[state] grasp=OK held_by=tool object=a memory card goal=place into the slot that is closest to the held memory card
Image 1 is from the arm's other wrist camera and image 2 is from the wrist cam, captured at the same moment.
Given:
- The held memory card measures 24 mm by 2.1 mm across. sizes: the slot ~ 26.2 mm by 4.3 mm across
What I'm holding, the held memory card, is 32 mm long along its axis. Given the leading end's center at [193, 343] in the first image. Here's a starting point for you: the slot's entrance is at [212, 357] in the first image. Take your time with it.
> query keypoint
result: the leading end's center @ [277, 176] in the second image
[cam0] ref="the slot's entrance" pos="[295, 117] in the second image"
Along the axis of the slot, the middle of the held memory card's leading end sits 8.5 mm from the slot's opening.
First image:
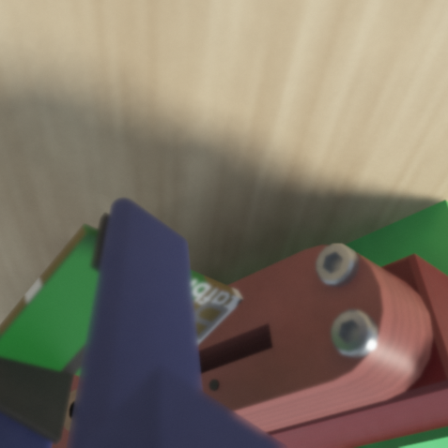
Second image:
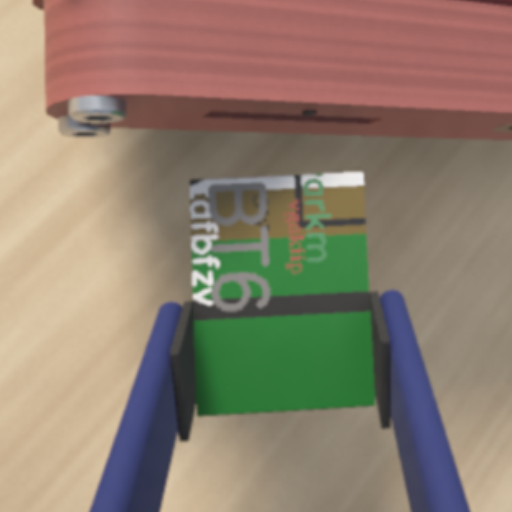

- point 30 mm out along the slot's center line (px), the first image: [79, 315]
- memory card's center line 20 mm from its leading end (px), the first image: [101, 312]
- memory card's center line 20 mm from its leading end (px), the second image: [283, 321]
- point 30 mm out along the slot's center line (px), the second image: [305, 330]
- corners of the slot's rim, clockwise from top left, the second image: [201, 117], [210, 111], [383, 118], [369, 123]
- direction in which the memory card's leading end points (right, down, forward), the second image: [-0.05, -0.99, 0.10]
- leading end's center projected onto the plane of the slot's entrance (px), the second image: [274, 116]
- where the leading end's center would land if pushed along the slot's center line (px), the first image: [226, 354]
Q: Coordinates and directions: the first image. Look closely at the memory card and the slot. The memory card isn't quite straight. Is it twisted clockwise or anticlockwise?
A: anticlockwise
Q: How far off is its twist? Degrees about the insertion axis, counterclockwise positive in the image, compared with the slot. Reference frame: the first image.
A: +23
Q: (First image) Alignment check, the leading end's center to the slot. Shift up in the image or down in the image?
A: down
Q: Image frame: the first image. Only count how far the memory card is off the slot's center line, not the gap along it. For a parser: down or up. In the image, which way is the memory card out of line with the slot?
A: up
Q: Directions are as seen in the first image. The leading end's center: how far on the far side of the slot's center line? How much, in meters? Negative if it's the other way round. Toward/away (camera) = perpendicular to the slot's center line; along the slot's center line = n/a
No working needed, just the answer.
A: -0.0031
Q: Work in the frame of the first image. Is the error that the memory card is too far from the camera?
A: No
